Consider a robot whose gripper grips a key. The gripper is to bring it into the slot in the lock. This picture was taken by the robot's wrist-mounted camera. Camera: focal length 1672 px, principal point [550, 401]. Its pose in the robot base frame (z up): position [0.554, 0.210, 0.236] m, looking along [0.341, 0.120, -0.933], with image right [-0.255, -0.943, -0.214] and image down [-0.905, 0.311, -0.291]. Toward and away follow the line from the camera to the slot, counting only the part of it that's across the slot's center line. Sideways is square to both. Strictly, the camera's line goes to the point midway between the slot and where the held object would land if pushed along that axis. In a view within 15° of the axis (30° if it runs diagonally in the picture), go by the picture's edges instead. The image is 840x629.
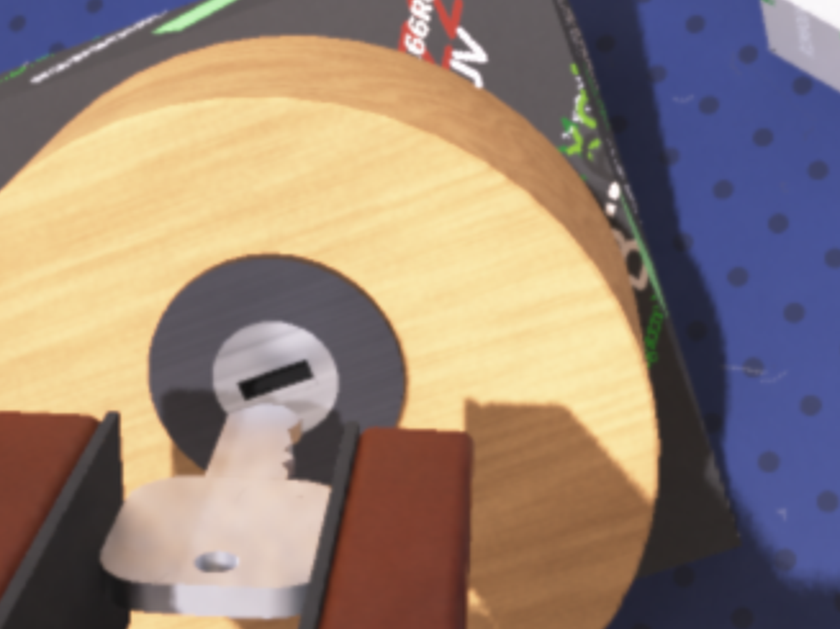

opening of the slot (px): [275, 380]
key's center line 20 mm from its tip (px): [243, 496]
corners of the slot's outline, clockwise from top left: [236, 382], [306, 358], [314, 377], [245, 401]
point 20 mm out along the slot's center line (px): [249, 455]
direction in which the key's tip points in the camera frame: [-0.02, -0.40, 0.91]
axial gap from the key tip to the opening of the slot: 7.1 mm
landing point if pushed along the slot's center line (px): [279, 388]
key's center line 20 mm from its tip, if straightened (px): [243, 495]
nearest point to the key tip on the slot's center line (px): [266, 405]

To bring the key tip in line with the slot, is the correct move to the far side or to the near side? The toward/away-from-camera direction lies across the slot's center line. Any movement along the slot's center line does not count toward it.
near side

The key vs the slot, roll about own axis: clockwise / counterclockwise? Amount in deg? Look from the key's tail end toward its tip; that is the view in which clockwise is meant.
clockwise, 23°

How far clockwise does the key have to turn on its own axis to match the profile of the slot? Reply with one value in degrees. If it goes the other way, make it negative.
-23

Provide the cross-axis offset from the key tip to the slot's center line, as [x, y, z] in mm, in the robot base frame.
[0.8, 0.0, 0.7]

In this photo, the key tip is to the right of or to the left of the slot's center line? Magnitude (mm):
right, 0.7 mm

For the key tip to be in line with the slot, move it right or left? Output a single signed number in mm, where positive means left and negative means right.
0.7

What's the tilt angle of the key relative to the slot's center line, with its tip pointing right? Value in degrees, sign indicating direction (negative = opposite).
0
